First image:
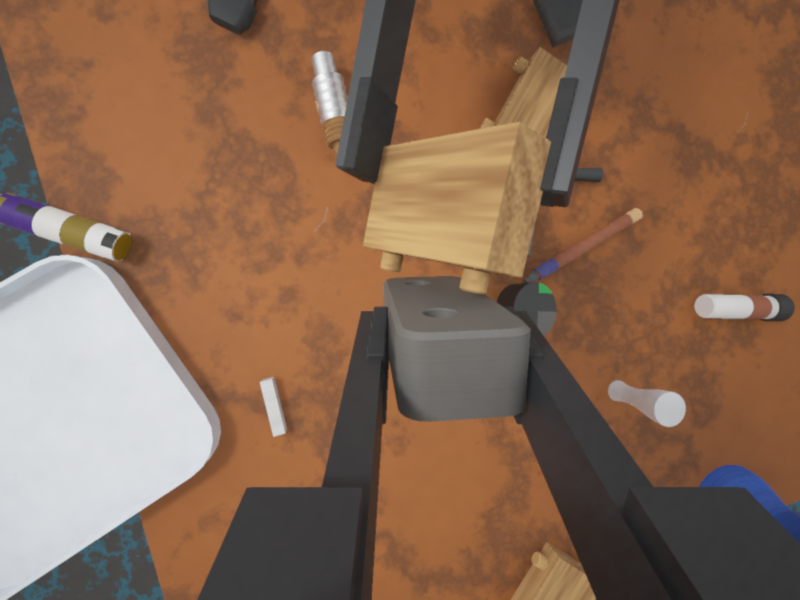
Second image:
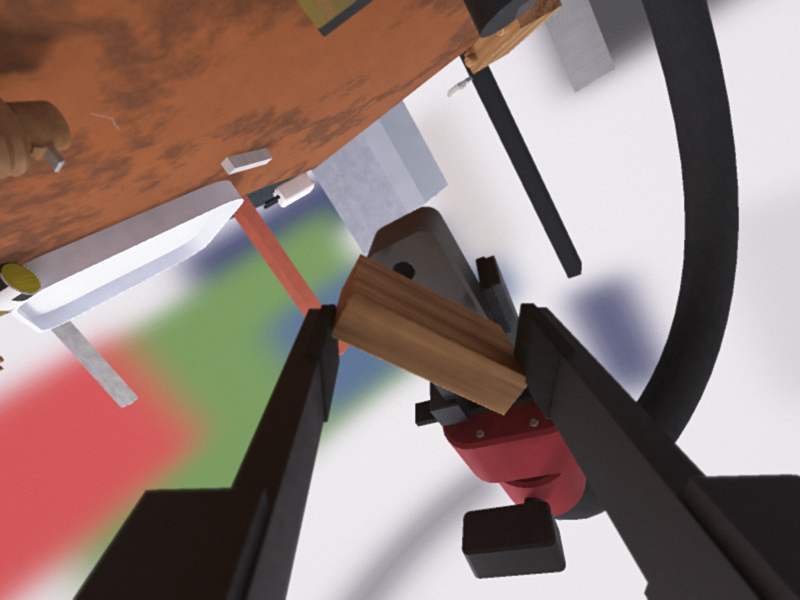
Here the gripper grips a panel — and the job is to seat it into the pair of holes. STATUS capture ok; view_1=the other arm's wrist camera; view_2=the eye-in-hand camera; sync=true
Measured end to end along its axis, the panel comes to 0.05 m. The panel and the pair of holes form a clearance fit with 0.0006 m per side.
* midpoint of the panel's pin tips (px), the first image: (425, 279)
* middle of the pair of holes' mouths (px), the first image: (426, 295)
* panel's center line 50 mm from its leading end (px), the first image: (454, 145)
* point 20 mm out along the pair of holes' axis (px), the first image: (427, 238)
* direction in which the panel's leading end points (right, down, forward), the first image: [-0.20, 0.97, 0.10]
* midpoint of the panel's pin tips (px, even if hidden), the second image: (421, 300)
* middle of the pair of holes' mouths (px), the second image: (429, 310)
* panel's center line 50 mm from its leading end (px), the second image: (434, 358)
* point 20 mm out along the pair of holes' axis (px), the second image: (426, 337)
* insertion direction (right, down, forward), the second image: [0.11, -0.57, 0.82]
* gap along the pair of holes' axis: 4.0 mm
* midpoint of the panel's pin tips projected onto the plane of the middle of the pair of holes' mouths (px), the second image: (422, 295)
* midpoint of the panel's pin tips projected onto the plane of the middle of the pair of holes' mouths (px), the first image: (425, 290)
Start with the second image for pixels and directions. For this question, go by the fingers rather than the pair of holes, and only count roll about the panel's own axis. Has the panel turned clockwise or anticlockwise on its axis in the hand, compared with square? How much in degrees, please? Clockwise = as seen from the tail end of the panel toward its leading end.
clockwise, 29°
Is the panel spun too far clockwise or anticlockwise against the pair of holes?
anticlockwise
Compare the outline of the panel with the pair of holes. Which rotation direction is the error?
Counterclockwise
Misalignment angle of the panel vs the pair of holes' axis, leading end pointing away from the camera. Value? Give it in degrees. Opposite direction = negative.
+12
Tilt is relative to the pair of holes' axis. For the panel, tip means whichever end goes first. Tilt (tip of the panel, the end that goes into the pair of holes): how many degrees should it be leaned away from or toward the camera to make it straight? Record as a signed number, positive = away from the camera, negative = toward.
-12°
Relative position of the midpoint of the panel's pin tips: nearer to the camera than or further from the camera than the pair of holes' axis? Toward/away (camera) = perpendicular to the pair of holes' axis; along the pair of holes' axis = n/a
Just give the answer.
nearer
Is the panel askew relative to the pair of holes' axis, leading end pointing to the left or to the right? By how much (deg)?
left, 8°
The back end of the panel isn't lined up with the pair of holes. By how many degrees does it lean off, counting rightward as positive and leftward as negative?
+8°
